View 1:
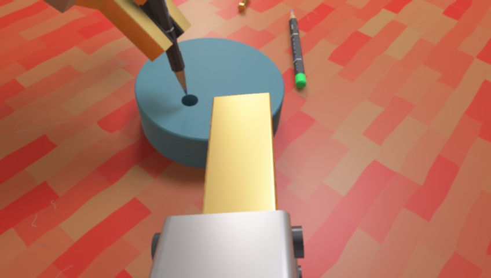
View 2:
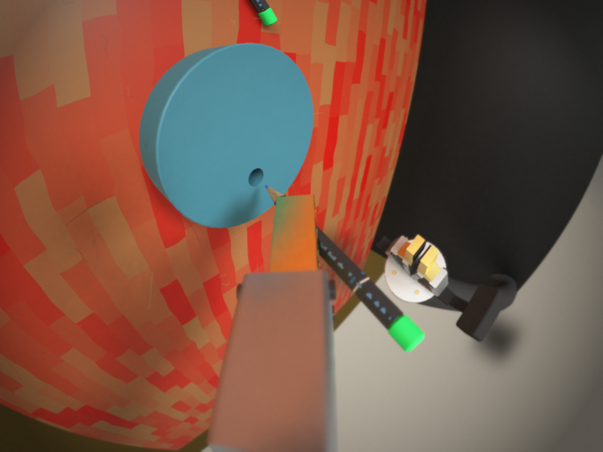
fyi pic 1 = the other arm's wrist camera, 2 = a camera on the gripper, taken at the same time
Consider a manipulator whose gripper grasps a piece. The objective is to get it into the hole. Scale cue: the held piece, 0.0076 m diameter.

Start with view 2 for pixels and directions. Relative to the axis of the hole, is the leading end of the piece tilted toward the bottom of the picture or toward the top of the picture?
Up
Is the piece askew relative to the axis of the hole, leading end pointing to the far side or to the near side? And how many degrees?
Far side, 13 degrees
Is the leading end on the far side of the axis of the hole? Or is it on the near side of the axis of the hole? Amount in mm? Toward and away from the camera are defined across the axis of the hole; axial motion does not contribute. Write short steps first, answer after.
View 2: leading end at x=265, y=185, hole at x=256, y=177
View 1: leading end at x=186, y=95, hole at x=189, y=100
Let g be the gap along the axis, d the offset away from view 2's camera, and s the offset downward in view 2
s ≈ 1.4 mm
In view 2 it looks 6.0 mm out along the axis: 0.72 g + 0.69 d - 0.01 s = 6.0
In view 1 it looks 2.8 mm out along the axis: 0.71 g - 0.71 d - 0.01 s = 2.8
Solving: g = 6.2 mm, d = 2.2 mm
Final answer: Far side, 2.2 mm
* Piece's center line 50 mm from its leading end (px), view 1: x=160, y=10
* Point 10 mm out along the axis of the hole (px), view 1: x=188, y=87
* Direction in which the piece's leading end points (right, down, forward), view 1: [0.16, 0.76, 0.63]
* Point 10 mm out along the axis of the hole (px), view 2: x=269, y=184
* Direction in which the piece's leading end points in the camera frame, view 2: [-0.52, -0.56, 0.65]
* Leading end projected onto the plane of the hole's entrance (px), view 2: x=257, y=181
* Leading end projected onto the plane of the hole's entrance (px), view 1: x=187, y=103
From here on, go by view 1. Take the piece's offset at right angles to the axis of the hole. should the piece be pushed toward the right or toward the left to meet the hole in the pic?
toward the right
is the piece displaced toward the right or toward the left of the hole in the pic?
toward the left
